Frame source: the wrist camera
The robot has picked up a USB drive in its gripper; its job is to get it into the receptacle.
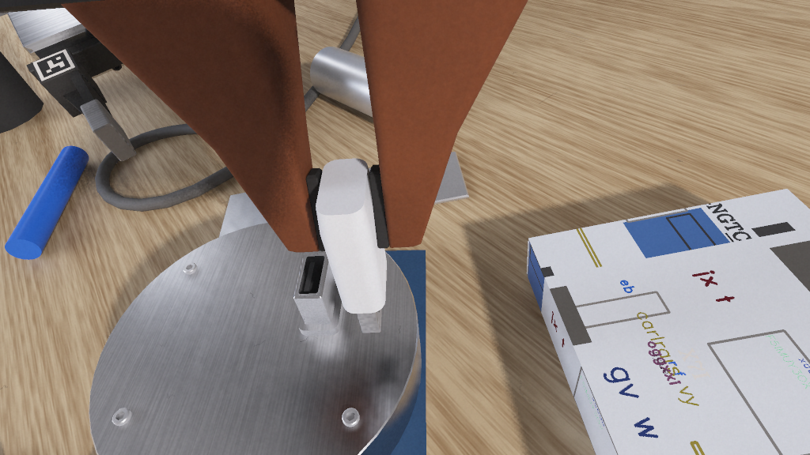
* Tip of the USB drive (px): [372, 311]
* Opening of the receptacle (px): [312, 274]
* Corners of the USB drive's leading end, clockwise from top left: [365, 291], [382, 291], [380, 332], [362, 333]
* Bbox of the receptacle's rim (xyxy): [298, 255, 325, 293]
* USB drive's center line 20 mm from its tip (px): [360, 261]
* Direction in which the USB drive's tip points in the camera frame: [0.08, 0.68, 0.73]
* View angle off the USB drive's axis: 33°
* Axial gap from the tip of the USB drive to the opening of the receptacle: 0.2 mm
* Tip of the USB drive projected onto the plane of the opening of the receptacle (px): [372, 312]
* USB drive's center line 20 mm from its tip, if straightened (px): [360, 260]
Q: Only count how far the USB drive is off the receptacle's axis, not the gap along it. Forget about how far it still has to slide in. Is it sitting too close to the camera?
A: Yes
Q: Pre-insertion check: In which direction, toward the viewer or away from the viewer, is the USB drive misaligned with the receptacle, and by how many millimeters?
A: Toward the viewer, 17.8 mm
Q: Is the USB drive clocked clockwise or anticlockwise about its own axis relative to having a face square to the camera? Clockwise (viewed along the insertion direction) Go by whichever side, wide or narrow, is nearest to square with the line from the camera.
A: Clockwise
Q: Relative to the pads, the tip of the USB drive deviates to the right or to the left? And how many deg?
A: 0°
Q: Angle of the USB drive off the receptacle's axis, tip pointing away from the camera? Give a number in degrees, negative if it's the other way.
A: 1
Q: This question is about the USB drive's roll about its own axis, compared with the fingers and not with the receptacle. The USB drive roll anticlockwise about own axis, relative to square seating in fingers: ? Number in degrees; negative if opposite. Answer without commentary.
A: 0
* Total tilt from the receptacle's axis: 1°
